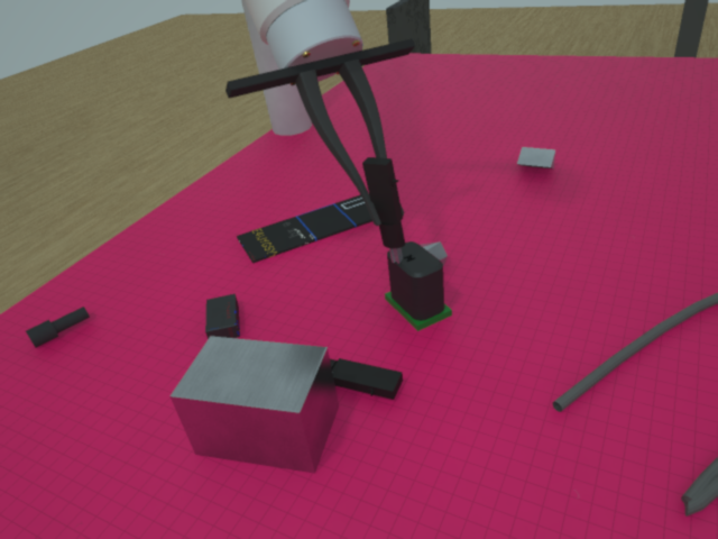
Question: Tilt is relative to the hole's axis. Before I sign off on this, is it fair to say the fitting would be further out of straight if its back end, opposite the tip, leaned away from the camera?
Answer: No

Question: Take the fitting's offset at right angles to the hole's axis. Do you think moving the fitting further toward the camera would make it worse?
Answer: Yes

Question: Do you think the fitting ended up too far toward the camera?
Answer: Yes

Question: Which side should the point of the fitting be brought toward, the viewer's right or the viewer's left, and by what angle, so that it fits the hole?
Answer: The viewer's left, 5°

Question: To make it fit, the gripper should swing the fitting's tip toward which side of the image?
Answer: Left

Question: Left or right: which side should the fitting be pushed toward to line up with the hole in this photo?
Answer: right
